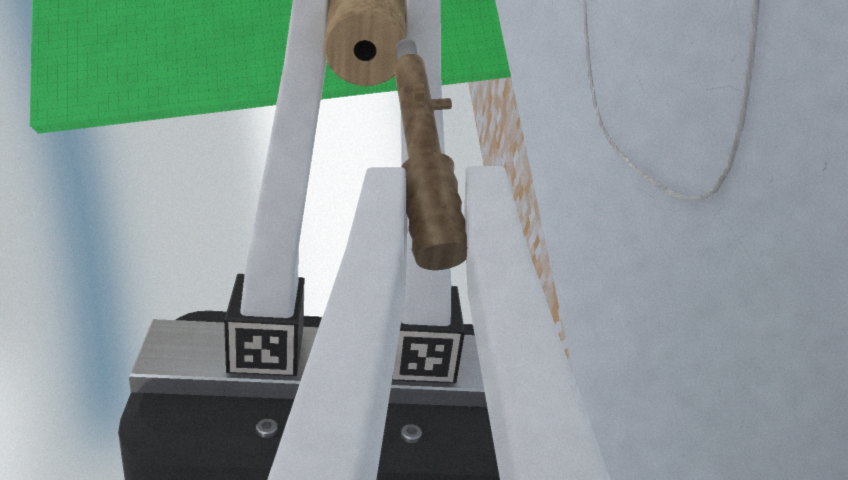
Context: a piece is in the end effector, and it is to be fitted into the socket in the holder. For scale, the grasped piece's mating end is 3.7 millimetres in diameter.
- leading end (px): (405, 45)
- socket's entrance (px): (365, 50)
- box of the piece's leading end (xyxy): [395, 38, 415, 53]
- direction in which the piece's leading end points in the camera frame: [-0.14, -0.86, 0.50]
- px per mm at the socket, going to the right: 5.5
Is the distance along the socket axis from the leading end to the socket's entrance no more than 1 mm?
yes
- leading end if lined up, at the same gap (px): (364, 52)
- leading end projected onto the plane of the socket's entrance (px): (405, 44)
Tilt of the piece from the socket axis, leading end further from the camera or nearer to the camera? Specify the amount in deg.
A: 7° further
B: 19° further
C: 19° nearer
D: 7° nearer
C
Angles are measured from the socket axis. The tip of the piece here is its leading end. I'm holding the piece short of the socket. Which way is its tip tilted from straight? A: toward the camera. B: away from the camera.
A
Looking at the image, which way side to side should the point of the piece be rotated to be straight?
Right
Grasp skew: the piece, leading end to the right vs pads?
no
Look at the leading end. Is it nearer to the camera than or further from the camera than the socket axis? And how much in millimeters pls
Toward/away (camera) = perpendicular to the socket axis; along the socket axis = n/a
nearer, 1.5 mm
